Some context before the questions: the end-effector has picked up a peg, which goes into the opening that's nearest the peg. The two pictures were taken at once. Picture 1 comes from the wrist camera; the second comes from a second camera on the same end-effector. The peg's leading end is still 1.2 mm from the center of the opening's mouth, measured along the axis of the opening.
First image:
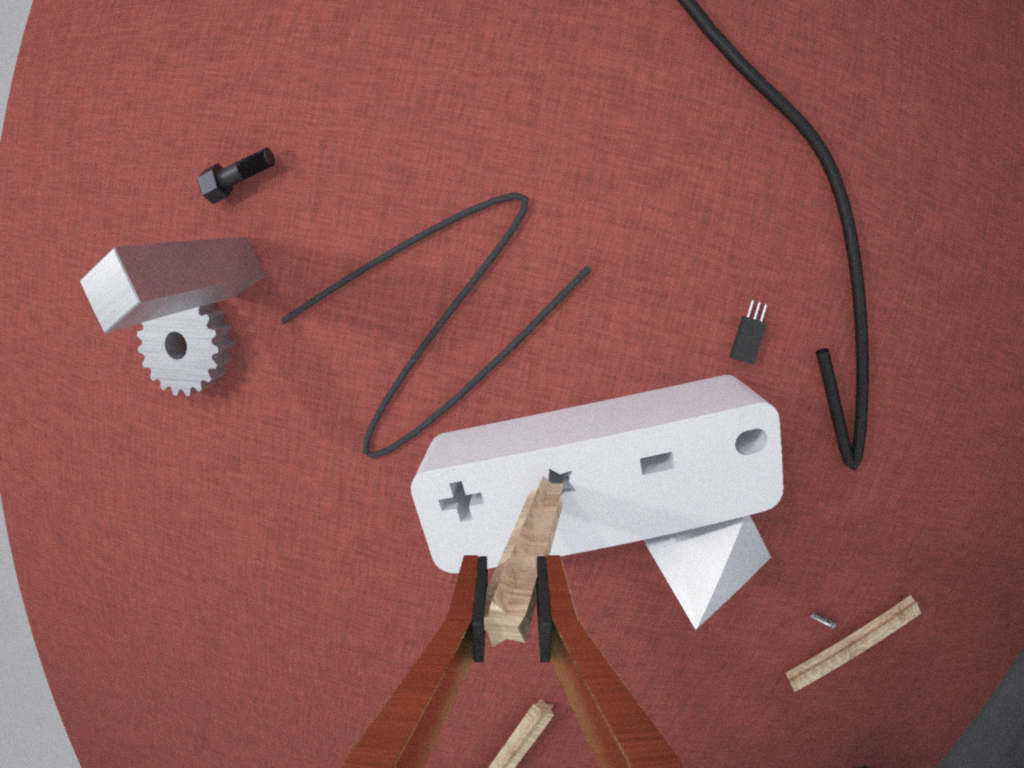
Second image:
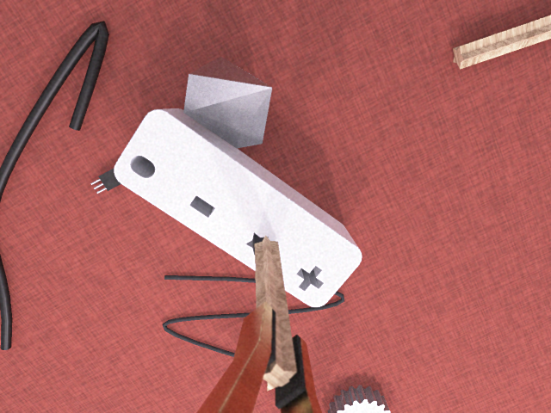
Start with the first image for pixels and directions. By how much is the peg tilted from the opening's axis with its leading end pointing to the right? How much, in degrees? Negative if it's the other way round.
8

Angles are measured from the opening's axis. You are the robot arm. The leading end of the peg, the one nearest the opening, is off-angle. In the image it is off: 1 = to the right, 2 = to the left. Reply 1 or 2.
1

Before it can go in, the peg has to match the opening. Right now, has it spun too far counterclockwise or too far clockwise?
clockwise

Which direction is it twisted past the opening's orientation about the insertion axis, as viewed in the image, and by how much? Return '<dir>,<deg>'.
clockwise,13

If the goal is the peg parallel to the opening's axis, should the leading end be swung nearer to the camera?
yes

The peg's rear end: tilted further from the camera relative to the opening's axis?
no

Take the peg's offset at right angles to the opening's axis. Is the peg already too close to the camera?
No
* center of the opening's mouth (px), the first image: (558, 483)
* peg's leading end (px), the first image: (548, 492)
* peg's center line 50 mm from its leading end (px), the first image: (528, 548)
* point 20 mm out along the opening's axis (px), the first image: (560, 506)
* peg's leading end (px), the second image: (266, 245)
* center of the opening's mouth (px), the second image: (258, 243)
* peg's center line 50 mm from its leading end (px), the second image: (271, 300)
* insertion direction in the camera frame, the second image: [-0.03, -0.27, 0.96]
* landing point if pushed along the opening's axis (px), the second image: (266, 245)
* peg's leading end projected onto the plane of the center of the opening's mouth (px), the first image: (548, 491)
